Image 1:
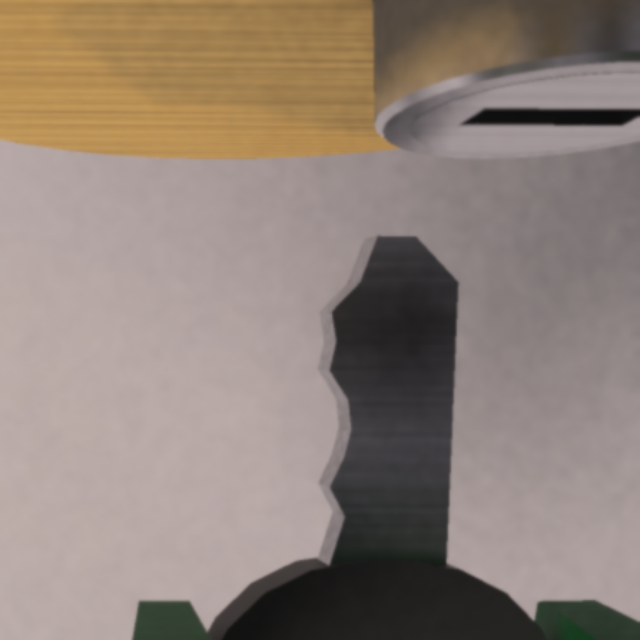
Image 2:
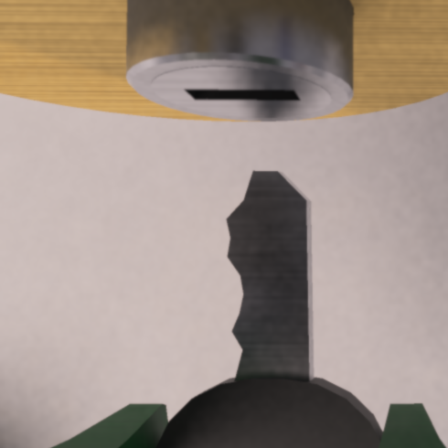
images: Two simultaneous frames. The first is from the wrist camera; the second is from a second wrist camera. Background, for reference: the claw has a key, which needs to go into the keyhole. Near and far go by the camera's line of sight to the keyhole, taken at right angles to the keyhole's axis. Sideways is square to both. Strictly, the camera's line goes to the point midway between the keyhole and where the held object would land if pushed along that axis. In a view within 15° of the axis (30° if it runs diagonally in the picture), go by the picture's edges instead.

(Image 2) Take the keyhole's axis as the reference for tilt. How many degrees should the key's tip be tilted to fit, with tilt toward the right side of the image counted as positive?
1.7°
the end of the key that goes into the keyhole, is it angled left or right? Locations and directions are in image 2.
left
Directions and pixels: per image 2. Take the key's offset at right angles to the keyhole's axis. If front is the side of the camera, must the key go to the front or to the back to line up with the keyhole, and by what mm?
To the front, 17.9 mm.
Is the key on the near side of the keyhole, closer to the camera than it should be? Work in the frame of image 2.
No
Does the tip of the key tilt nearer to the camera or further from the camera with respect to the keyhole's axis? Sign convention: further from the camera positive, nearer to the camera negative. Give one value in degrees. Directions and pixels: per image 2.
-7.3
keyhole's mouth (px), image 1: (554, 116)
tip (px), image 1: (389, 237)
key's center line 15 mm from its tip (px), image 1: (381, 461)
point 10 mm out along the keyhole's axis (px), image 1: (558, 304)
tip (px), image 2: (268, 171)
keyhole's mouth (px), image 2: (243, 94)
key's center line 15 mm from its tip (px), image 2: (271, 314)
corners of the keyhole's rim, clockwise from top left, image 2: (183, 88), (294, 89), (301, 100), (194, 99)
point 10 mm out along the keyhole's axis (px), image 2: (242, 214)
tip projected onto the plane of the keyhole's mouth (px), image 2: (268, 144)
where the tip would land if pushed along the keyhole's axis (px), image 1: (389, 195)
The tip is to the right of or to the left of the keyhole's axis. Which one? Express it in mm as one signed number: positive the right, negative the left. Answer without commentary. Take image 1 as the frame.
-9.1
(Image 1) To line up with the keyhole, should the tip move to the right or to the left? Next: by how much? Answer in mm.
9.1 mm right
